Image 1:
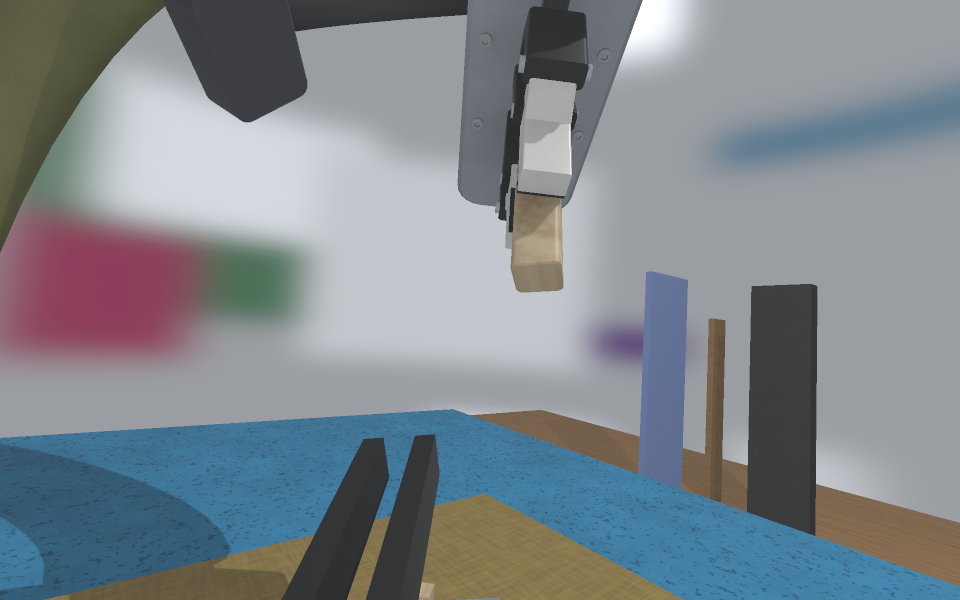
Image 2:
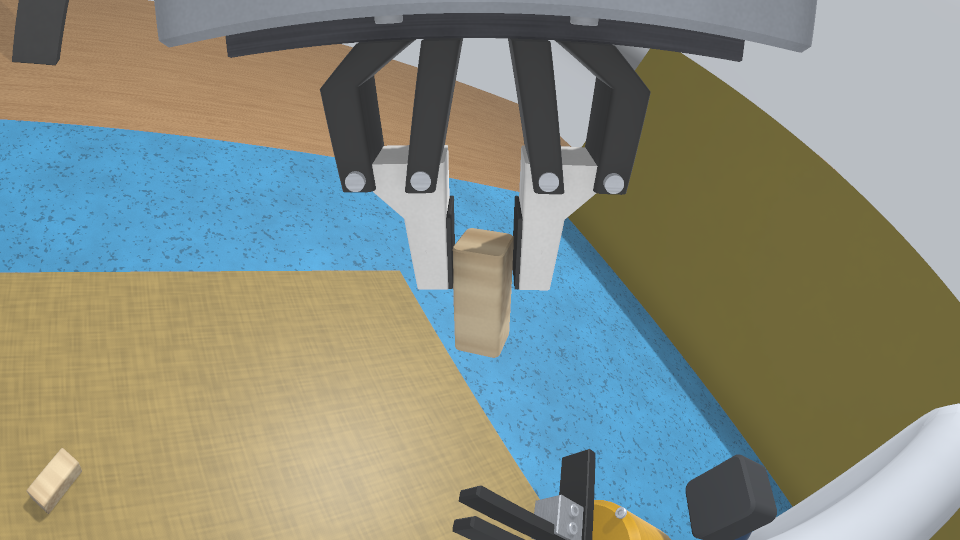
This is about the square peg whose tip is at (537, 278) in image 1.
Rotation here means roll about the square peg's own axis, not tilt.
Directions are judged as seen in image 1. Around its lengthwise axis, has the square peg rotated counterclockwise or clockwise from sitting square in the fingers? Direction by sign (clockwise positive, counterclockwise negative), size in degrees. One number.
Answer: -18

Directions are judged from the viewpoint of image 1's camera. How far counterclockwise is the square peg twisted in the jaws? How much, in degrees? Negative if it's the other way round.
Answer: 18

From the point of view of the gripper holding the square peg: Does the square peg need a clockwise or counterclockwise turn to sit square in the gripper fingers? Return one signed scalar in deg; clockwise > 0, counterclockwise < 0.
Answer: -18

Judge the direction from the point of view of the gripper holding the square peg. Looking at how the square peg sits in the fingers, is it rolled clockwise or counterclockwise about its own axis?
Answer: clockwise
